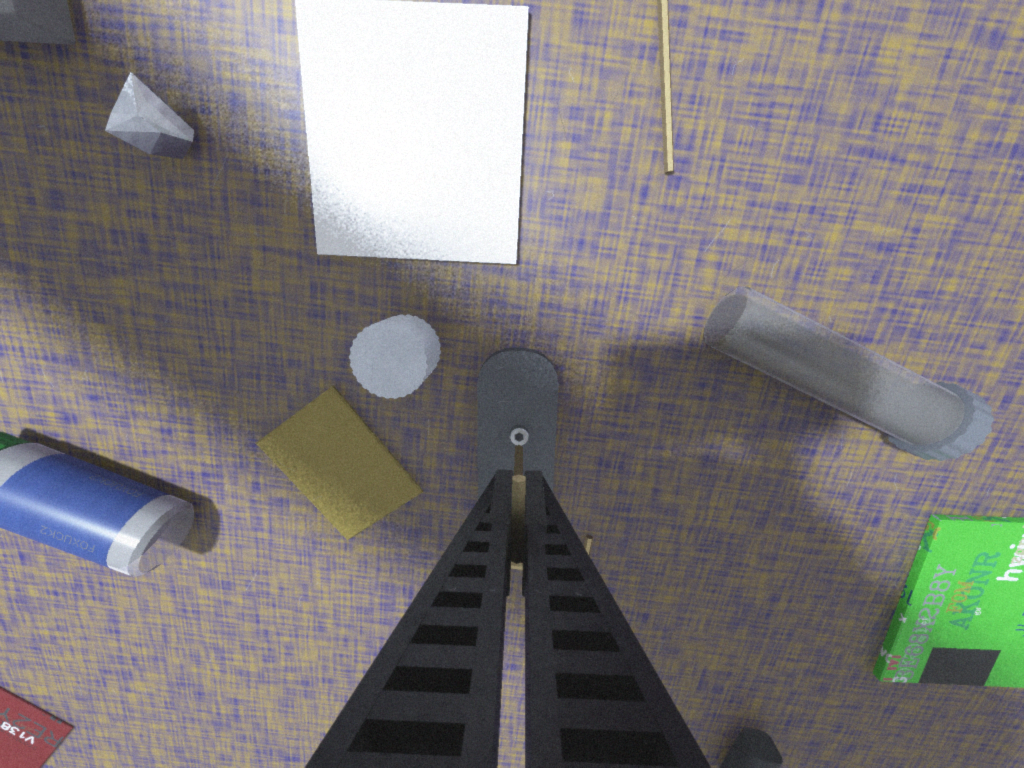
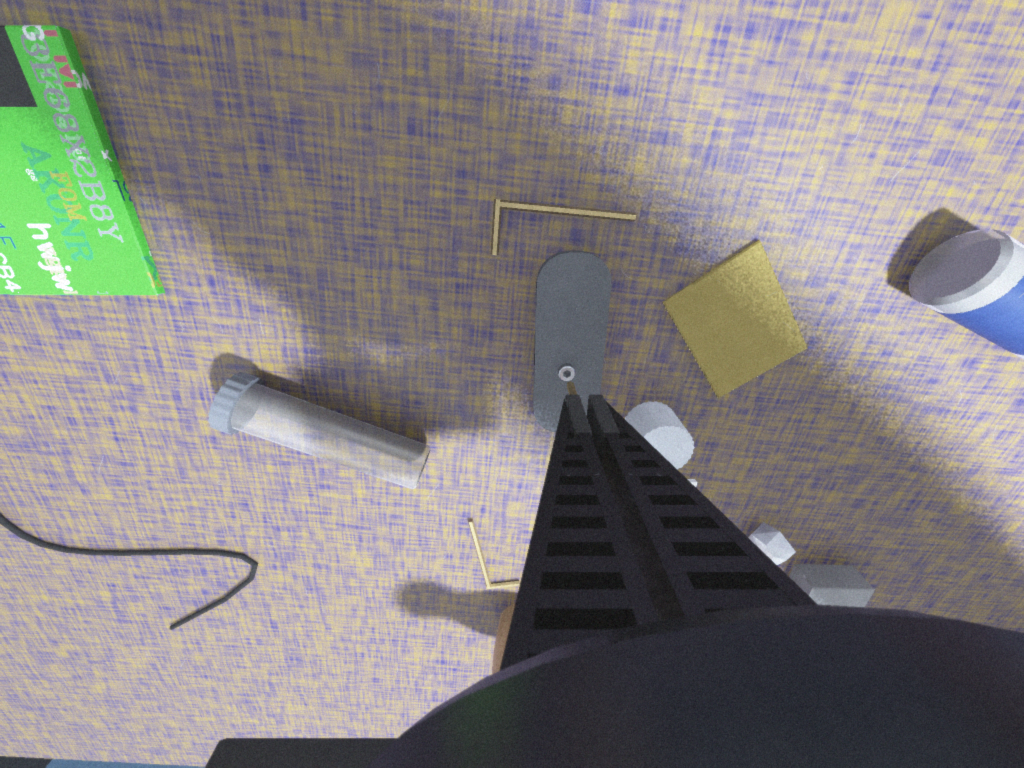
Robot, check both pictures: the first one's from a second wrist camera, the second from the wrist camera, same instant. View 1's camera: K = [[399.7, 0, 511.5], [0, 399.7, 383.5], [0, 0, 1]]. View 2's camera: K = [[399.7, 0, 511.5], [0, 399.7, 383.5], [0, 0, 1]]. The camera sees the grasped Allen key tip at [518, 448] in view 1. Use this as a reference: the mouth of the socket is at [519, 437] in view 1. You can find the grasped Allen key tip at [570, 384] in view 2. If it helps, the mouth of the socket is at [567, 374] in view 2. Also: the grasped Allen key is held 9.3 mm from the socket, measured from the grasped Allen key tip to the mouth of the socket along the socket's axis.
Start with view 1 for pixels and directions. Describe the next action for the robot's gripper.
It's lined up and straight, so push it straight in.
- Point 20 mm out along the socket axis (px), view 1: [518, 464]
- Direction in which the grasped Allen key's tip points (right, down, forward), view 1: [0.02, -0.28, 0.96]
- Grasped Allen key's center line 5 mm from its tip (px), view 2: [571, 389]
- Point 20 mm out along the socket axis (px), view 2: [573, 396]
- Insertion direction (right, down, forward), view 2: [0.00, -0.43, 0.90]
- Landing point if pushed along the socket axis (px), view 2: [567, 374]
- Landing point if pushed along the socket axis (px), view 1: [519, 437]
